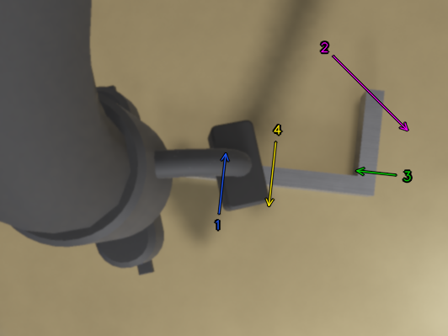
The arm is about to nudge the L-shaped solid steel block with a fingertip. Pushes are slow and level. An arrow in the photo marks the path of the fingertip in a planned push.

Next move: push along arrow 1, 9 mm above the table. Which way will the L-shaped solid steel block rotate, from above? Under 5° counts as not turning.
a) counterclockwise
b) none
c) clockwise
c
